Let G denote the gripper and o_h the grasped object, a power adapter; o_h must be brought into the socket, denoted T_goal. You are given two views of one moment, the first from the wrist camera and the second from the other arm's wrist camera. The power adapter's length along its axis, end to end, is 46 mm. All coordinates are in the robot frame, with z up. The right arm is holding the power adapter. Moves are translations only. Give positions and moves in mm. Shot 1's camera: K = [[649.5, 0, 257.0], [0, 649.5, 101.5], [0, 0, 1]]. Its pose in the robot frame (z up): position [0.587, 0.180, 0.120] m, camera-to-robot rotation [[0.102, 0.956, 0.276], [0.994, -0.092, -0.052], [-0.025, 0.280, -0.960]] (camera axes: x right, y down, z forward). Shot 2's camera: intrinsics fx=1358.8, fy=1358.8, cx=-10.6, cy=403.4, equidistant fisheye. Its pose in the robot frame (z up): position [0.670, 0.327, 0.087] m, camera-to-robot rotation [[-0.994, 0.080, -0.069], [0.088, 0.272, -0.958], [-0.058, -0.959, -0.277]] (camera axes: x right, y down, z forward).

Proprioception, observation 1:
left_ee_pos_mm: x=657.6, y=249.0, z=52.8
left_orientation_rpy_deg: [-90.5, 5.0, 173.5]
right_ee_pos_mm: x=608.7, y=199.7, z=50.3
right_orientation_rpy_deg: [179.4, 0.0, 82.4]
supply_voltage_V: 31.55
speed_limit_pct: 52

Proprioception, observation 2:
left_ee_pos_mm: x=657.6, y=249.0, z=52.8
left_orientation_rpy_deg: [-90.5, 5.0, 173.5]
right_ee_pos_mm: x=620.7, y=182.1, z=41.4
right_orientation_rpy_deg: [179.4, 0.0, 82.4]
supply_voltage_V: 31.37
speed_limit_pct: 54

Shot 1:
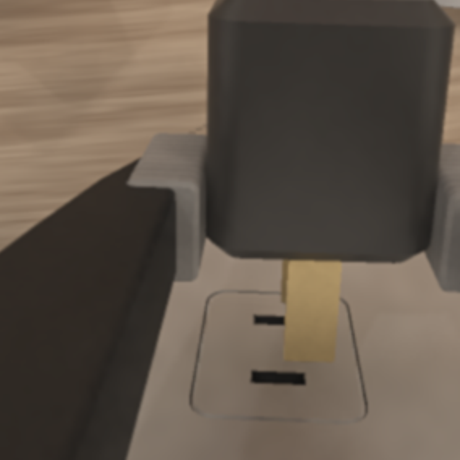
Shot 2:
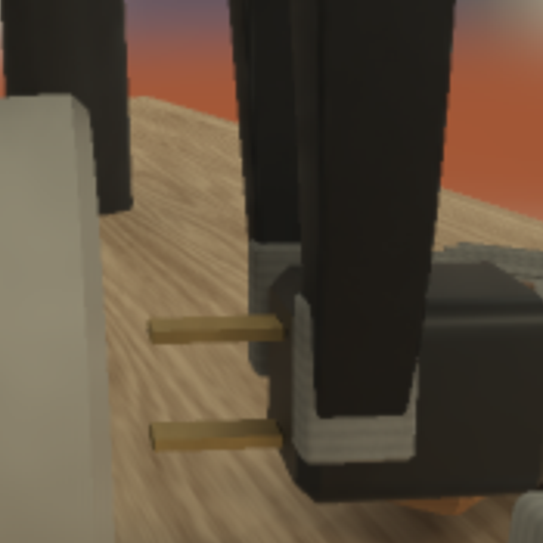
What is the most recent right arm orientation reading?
[179.4, 0.0, 82.4]
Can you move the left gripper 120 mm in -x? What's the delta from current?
x=-120.0, y=0.0, z=0.0
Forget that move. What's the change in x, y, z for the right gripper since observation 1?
x=12.0, y=-17.6, z=-8.9
